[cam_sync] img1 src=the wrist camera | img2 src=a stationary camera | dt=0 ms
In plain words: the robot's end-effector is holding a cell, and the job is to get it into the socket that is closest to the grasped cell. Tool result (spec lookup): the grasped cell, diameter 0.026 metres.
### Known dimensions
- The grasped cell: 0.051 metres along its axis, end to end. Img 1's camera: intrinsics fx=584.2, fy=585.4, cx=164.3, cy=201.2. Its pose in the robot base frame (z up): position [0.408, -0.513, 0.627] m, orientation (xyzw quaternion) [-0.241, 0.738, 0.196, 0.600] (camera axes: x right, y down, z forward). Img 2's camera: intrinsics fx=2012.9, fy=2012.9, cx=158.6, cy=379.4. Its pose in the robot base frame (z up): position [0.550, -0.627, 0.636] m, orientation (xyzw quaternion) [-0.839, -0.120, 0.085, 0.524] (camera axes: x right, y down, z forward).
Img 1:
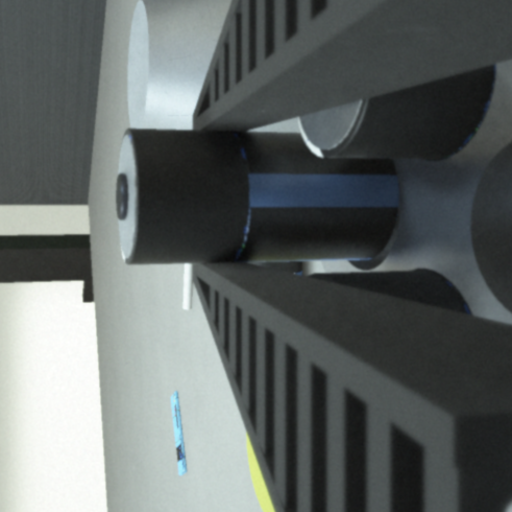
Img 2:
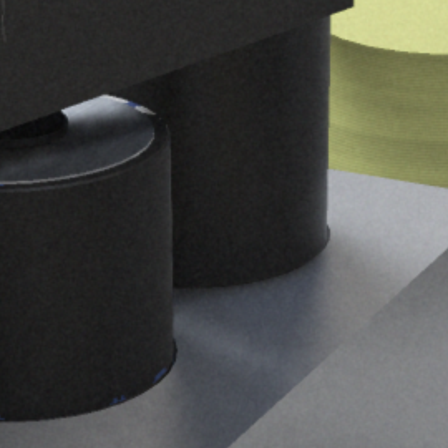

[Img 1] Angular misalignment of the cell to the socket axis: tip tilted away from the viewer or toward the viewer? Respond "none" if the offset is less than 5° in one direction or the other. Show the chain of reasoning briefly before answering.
If it were straight, the cell would be seen about 59° from end-on
It's seen about 59° from end-on
Its tail end leans 59 - 59 = 0°
Answer: none
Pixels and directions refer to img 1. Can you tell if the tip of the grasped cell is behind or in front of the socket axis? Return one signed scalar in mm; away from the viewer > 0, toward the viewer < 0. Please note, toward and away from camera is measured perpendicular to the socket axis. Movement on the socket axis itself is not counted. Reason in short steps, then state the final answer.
Img 1: tip at (363, 197), socket at (361, 206)
Img 2: tip at (195, 239), socket at (197, 232)
Let g be the gap along the axis, d the offset away from img 1's camera, and s the offset downward in img 1
s ≈ -2.0 mm
In img 1 it looks -0.3 mm out along the axis: 0.86 g + 0.51 d = -0.3
In img 2 it looks -0.1 mm across the axis (right is positive): 0.94 d - 0.34 s = -0.1
Solving: g = 0.1 mm, d = -0.8 mm
Answer: -0.8
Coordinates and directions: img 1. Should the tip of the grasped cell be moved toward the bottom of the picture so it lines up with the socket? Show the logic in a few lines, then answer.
Tip at (363, 197), socket at (361, 206)
Gap along the axis ≈ 0.1 mm
Pushed straight in, it lands at (364, 197)
Its miss has a component of 9.6 px toward the top of the picture
Scale that way ≈ 4.79 px/mm
Offset = 9.6 / 4.79 = 2.0 mm
Answer: yes
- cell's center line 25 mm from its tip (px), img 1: (249, 196)
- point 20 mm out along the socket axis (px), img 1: (272, 206)
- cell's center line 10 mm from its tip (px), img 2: (194, 143)
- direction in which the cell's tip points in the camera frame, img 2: [0.02, 0.90, 0.44]
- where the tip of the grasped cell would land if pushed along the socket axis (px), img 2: (195, 240)
